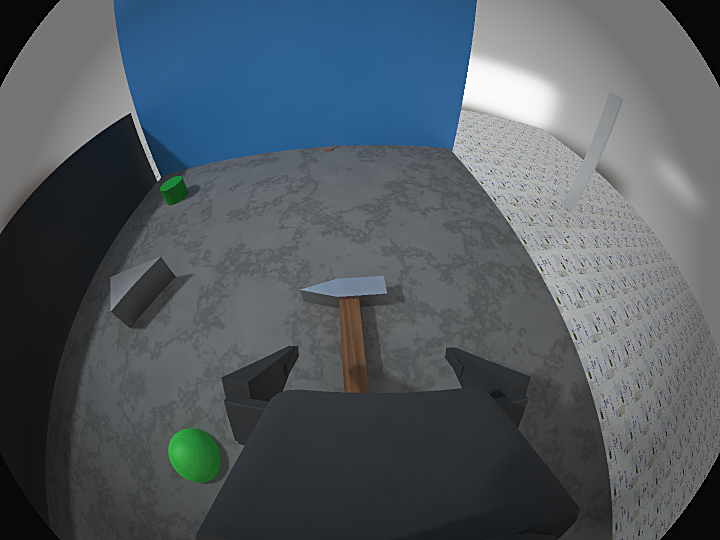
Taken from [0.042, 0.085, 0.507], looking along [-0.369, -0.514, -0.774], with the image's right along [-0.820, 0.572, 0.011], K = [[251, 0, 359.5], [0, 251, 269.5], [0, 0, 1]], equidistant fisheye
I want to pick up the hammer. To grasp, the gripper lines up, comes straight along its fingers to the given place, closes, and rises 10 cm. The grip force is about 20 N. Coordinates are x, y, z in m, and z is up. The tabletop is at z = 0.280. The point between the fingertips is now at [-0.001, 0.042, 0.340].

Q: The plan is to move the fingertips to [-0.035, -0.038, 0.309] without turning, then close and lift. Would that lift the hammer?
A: No.

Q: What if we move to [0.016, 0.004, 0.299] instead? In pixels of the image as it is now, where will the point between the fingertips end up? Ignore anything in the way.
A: [328, 347]

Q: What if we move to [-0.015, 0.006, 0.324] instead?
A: [359, 319]
